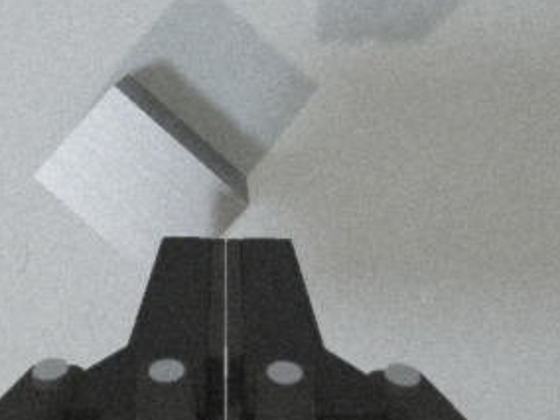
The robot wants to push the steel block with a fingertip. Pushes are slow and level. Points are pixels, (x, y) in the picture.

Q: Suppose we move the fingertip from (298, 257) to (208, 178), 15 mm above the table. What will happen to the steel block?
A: It slides, and turns counterclockwise by about 20° (seen from above).
